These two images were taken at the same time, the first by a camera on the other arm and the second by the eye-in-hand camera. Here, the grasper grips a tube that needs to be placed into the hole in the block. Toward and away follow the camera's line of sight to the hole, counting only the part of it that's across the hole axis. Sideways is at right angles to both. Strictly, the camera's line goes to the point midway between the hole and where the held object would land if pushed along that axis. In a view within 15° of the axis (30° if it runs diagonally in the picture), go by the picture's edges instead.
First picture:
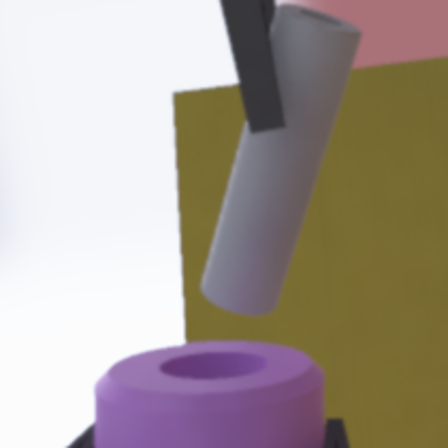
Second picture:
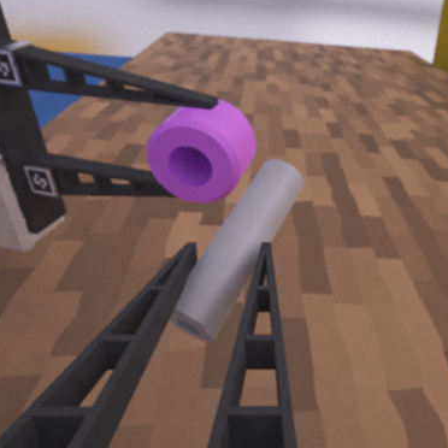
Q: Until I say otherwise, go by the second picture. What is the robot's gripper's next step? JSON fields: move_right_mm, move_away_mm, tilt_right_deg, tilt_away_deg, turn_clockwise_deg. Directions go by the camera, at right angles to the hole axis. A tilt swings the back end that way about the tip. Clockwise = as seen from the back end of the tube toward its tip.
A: {"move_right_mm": -31.3, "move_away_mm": 23.4, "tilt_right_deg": 3, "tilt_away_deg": -24, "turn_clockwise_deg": 0}
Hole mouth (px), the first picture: (214, 364)
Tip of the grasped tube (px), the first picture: (239, 294)
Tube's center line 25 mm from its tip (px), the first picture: (270, 189)
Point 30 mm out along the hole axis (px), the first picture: (210, 187)
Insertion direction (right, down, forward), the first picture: [0.00, 0.99, 0.13]
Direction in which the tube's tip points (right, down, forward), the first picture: [-0.32, 0.87, 0.37]
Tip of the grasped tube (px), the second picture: (283, 175)
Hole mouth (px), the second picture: (190, 166)
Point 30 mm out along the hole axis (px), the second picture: (153, 210)
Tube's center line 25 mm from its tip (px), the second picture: (250, 228)
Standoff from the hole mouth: 5.2 mm
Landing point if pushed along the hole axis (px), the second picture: (286, 168)
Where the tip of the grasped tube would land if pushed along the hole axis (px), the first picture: (240, 318)
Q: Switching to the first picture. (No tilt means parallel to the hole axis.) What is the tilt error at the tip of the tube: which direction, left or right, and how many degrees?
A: Left, 15°
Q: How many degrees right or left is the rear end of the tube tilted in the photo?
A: 15° right.
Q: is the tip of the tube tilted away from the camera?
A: yes
